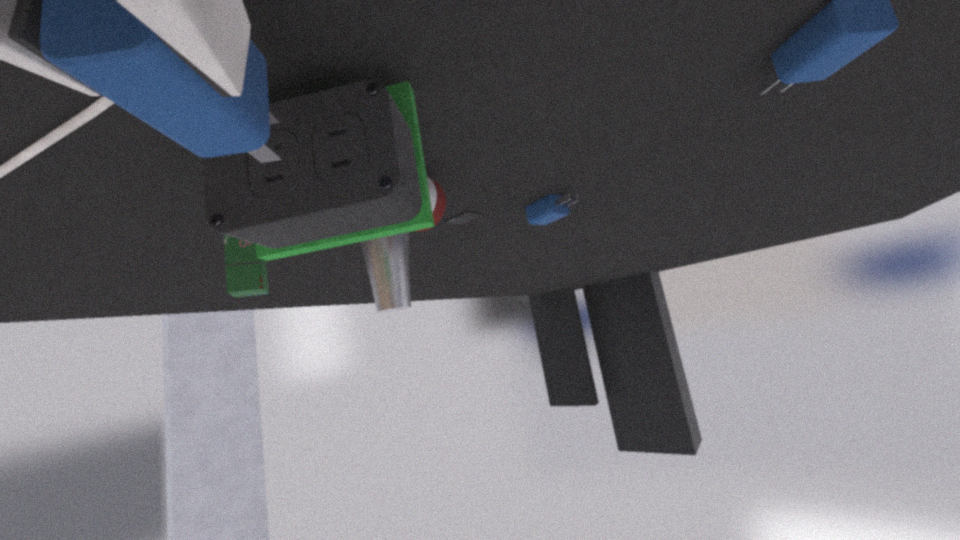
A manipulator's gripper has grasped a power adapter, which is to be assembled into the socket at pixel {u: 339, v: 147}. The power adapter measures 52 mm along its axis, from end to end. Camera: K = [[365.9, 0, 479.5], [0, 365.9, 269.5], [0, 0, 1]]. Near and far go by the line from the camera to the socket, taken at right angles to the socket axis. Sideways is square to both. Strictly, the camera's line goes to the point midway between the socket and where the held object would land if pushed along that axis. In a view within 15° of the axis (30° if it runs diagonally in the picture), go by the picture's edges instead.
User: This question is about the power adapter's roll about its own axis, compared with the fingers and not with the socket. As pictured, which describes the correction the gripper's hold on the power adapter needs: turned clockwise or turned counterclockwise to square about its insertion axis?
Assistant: It needs to be turned clockwise.
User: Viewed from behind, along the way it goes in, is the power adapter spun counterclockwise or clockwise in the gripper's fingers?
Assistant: counterclockwise
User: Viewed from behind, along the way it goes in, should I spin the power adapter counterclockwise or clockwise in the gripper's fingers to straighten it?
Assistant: clockwise
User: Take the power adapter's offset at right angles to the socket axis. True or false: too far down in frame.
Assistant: True
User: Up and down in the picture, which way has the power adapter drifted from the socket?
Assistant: Down
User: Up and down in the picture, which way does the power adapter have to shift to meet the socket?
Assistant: Up
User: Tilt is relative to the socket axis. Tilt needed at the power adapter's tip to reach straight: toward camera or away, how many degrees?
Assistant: Toward, 3.5°
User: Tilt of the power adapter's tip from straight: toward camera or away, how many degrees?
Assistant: Away, 3.5°
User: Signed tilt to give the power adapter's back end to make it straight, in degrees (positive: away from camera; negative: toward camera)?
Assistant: +3.5°
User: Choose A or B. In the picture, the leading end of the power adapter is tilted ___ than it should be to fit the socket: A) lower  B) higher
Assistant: A
